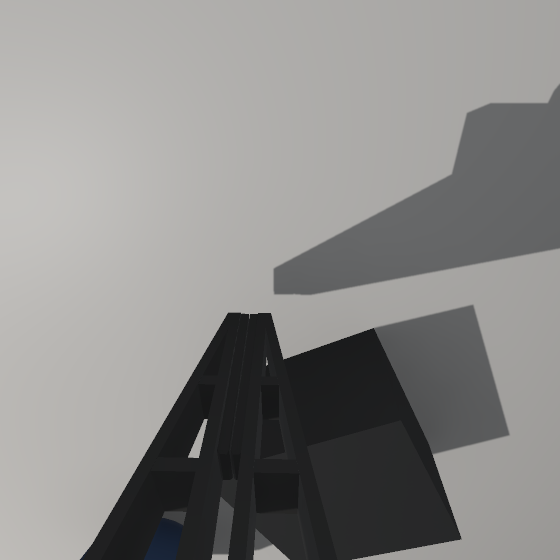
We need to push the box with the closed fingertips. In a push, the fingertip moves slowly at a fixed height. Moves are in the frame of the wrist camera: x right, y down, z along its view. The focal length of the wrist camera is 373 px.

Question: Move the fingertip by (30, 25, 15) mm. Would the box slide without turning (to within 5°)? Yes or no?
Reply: No

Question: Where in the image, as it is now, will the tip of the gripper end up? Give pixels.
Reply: (347, 398)

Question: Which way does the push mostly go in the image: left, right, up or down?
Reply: right

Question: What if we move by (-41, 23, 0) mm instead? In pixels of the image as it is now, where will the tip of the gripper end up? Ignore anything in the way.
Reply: (103, 409)
